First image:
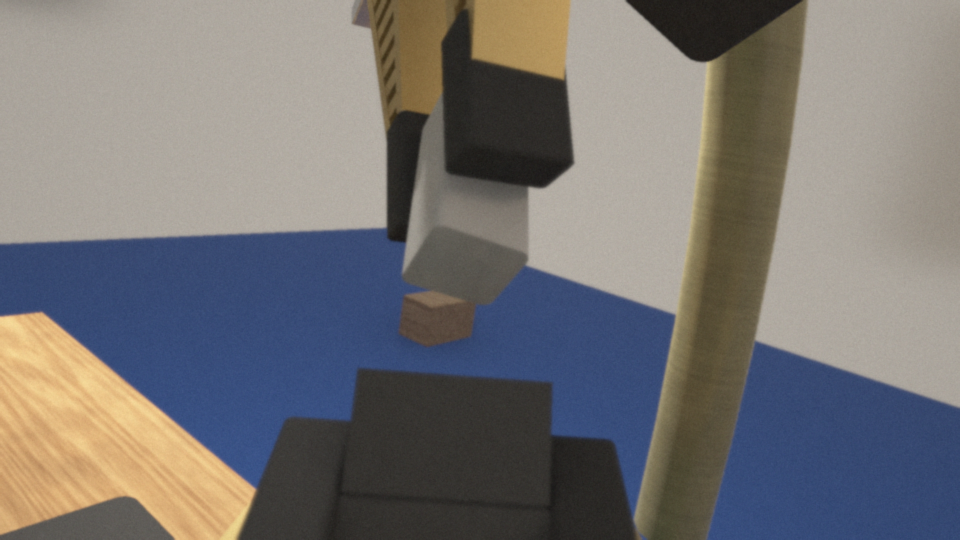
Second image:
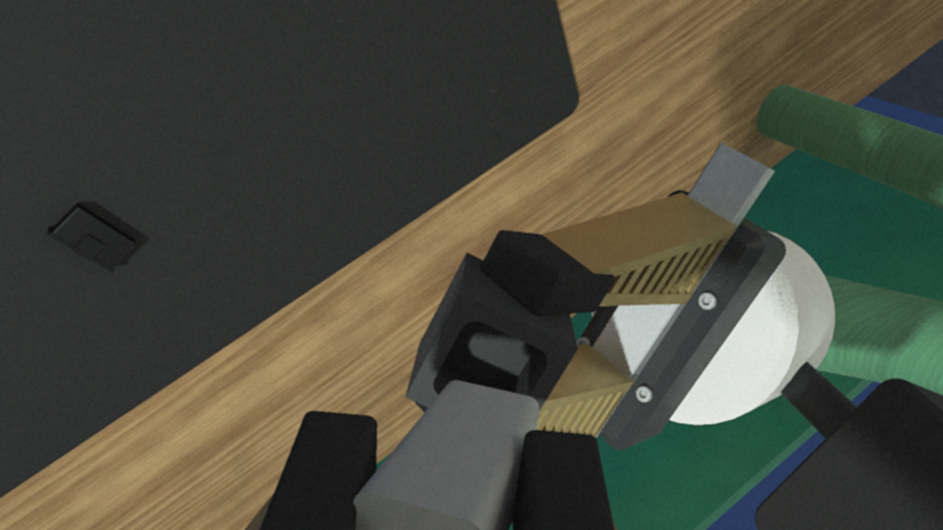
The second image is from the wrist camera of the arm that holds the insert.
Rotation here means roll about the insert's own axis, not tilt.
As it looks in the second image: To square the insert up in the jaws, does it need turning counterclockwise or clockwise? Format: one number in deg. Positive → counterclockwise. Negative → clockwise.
1
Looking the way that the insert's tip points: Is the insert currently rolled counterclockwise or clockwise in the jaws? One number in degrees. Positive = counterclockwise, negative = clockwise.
-1
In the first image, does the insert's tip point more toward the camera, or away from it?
Toward
